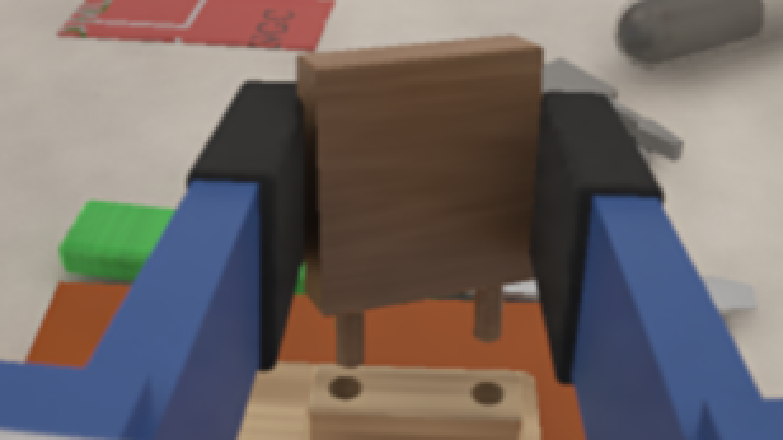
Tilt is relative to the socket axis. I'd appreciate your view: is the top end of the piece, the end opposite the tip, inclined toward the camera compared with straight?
No
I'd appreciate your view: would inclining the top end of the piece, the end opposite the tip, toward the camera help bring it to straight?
Yes
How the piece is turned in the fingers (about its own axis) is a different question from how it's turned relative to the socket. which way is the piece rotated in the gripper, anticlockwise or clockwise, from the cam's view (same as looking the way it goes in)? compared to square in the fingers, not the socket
anticlockwise
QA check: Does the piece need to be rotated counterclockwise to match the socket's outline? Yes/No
No
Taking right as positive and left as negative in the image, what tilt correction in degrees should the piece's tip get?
-2°
